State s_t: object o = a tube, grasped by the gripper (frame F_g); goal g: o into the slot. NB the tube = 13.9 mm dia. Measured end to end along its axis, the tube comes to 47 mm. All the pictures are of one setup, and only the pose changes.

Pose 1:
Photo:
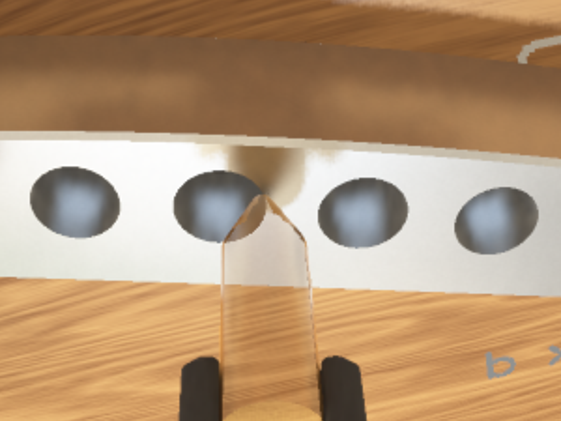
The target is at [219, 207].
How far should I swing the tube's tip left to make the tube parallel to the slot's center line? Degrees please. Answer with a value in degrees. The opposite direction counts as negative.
0.0

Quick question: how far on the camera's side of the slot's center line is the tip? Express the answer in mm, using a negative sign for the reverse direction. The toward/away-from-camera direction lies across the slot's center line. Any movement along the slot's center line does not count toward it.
2.1

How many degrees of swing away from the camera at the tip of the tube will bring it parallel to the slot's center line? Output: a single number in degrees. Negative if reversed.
0.0

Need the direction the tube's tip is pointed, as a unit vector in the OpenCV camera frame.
[0.00, -0.72, 0.70]

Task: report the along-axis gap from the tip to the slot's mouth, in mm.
1.3 mm

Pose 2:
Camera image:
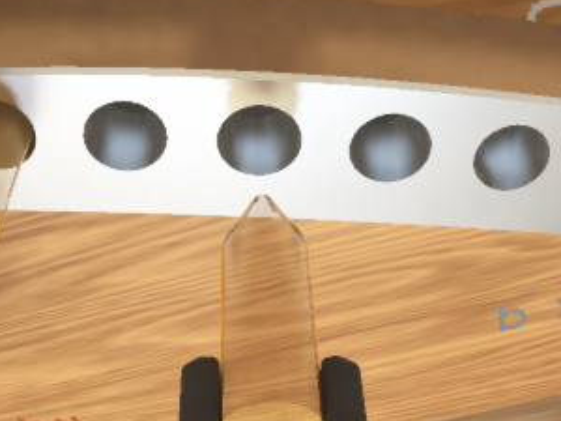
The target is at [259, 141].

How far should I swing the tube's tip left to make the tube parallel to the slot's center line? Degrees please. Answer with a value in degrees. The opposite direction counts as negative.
0.0

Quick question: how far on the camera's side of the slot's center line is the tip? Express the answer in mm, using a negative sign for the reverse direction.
0.0

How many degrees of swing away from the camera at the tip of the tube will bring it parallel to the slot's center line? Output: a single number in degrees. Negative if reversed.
0.0

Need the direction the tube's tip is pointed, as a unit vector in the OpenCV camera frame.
[0.00, -0.72, 0.69]

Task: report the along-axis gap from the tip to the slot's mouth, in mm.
18.5 mm

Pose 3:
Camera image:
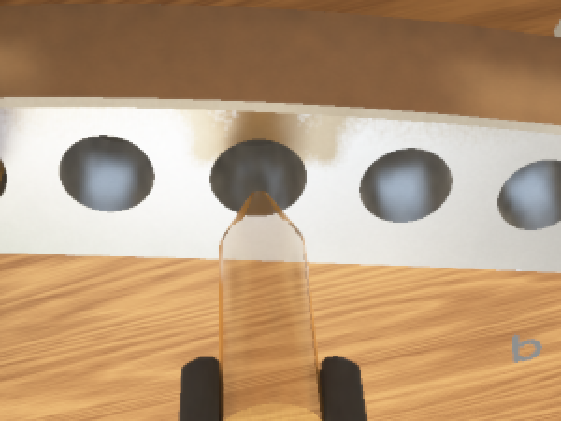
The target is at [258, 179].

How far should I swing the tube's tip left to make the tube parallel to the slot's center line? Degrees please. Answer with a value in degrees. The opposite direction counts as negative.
-0.4

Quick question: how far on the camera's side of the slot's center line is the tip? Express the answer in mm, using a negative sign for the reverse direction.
-4.0

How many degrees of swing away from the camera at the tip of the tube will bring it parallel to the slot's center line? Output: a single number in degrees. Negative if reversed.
0.8

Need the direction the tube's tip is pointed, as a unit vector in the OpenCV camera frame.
[-0.01, -0.74, 0.68]

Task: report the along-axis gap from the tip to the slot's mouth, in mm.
0.2 mm

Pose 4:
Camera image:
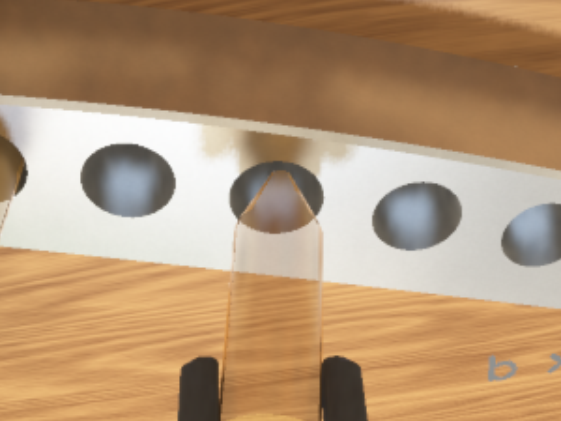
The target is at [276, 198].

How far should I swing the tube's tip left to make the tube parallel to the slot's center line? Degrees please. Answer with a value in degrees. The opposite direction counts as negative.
3.7

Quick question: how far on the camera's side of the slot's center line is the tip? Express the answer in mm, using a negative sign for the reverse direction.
5.1

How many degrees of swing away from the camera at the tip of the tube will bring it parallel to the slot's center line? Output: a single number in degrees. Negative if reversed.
6.6

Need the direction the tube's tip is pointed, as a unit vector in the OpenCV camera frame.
[0.07, -0.82, 0.57]

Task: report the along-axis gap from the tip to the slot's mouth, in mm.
0.4 mm

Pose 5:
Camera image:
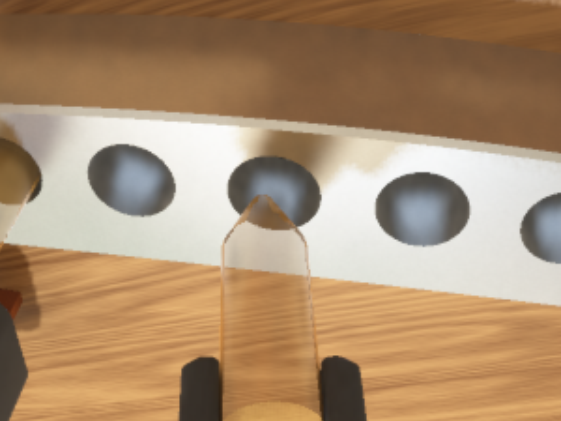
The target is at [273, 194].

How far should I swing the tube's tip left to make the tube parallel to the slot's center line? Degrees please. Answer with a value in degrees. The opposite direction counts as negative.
-10.4

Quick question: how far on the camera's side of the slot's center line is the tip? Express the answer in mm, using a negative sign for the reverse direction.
-1.5

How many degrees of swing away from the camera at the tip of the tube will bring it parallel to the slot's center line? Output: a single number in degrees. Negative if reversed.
-2.8

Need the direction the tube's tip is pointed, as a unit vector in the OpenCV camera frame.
[0.00, -0.72, 0.69]

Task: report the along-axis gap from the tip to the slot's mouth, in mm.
0.9 mm

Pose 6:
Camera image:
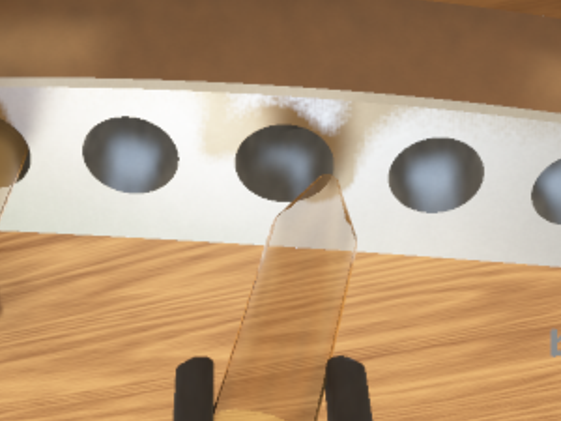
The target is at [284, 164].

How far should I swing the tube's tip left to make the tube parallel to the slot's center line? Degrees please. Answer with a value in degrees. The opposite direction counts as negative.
11.8

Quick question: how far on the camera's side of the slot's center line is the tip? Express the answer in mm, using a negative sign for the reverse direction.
-3.1

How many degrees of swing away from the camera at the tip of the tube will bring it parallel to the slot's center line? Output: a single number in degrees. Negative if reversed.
6.0

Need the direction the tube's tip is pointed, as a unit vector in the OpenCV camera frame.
[0.26, -0.79, 0.55]

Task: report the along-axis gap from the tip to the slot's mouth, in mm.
0.5 mm

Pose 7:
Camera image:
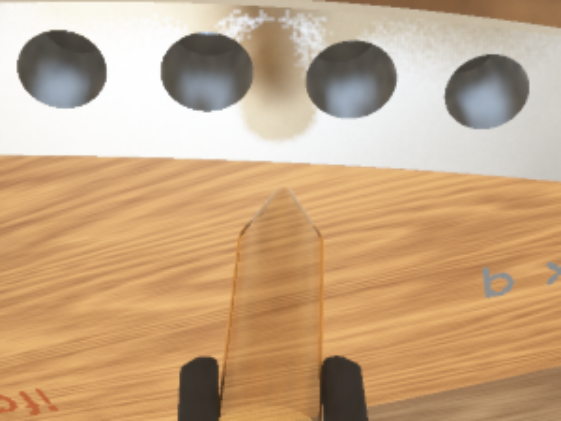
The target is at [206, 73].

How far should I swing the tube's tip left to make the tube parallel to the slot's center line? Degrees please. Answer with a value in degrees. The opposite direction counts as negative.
5.1

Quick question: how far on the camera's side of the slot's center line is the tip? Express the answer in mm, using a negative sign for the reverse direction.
-15.3

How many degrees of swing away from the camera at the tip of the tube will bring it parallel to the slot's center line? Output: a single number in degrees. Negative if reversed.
1.6

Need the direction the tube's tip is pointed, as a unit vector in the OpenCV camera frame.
[0.09, -0.75, 0.66]

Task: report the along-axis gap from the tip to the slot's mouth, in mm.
15.8 mm

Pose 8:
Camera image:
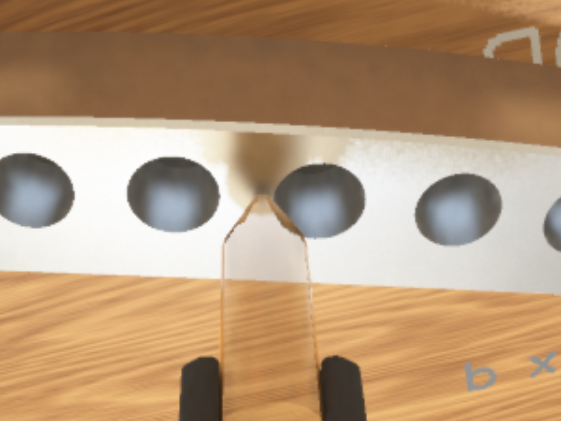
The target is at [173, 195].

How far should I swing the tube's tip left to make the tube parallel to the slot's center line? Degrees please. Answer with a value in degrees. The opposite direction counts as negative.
-0.5

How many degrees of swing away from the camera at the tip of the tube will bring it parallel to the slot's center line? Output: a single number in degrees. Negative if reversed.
3.1

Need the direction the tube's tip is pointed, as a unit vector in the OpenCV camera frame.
[0.00, -0.72, 0.69]

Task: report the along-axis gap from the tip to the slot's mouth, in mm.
1.5 mm
